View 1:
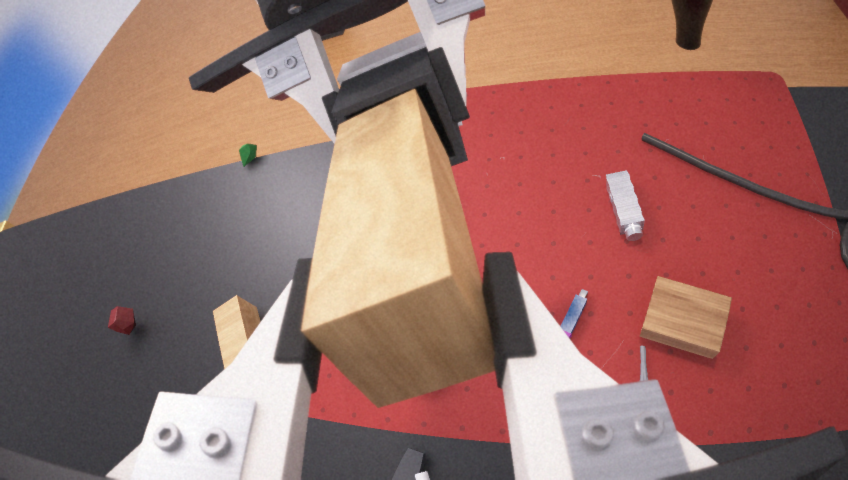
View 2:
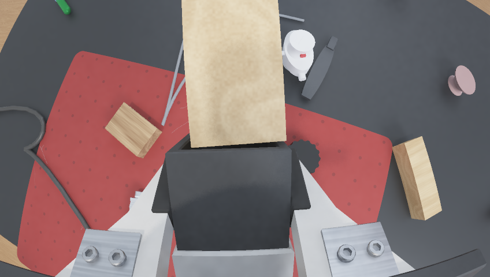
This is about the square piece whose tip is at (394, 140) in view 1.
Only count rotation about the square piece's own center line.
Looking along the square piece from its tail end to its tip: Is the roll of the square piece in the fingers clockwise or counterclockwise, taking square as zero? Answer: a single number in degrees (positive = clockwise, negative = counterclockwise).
-23

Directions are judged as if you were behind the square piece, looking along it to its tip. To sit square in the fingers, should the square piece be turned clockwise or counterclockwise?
clockwise

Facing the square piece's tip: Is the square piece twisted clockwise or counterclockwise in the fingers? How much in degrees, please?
clockwise, 23°
